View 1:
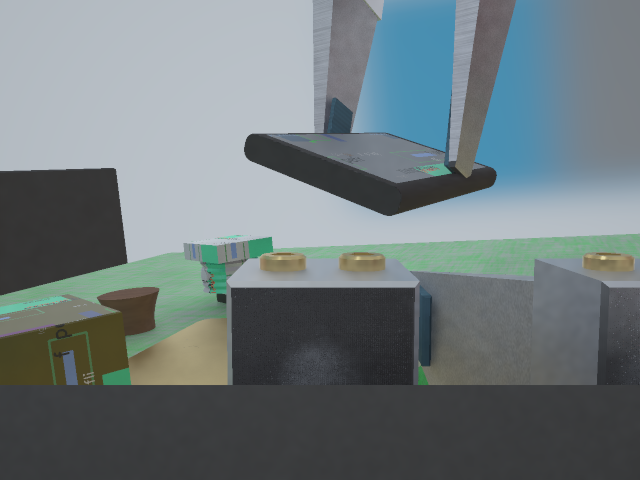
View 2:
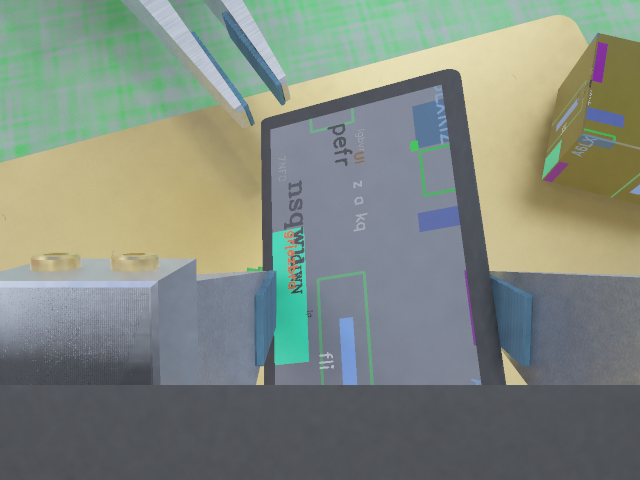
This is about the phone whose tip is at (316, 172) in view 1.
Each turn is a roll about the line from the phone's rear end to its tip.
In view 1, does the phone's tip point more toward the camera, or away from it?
toward
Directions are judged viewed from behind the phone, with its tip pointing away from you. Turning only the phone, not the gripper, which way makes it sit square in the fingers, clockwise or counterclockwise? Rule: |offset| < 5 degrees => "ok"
clockwise
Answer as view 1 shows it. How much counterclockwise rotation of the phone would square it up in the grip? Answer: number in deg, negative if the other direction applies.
23
